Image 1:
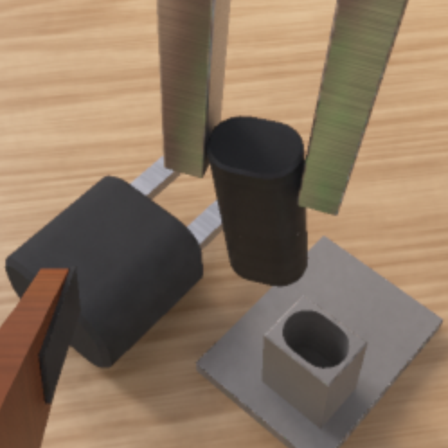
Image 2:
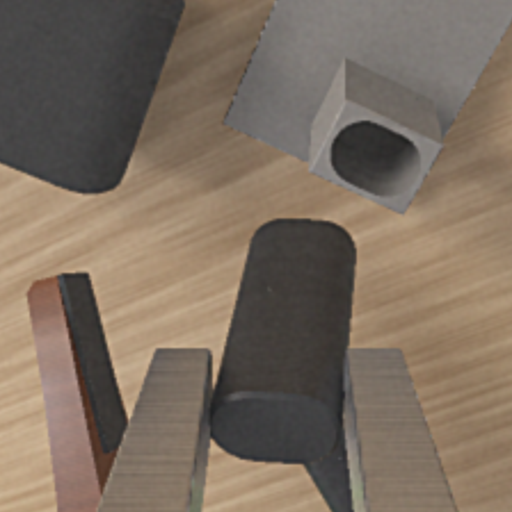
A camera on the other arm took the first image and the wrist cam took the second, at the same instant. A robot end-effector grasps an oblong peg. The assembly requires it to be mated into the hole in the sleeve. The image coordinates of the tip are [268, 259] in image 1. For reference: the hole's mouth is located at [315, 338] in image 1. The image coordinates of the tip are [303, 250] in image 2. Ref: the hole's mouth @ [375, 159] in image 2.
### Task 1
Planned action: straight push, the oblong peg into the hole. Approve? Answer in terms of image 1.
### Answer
No. Swing the oblong peg's tail end 4 deg right and 5 deg to the far side, pivoting on its tip. Turn it 25 deg clockwise, as seen from its tail end. Move the oblong peg 11.7 mm right. Then guide it straight in.
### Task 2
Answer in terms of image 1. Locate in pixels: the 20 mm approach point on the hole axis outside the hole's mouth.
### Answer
[322, 294]
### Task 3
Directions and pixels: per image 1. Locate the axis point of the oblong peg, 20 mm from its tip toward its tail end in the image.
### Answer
[262, 208]
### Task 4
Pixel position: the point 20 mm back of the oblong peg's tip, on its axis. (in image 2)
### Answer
[289, 330]
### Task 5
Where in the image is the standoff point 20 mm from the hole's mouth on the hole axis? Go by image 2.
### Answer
[379, 206]
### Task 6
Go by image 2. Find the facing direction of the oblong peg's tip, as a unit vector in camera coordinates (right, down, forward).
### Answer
[0.10, -0.66, 0.75]
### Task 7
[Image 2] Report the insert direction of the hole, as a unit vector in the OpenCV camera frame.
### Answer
[0.05, -0.58, 0.82]
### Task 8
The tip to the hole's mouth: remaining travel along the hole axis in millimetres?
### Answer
31.5 mm
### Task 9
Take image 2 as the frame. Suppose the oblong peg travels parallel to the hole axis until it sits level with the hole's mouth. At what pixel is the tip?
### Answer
[309, 170]
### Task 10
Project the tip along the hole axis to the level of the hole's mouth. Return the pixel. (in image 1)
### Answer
[264, 333]
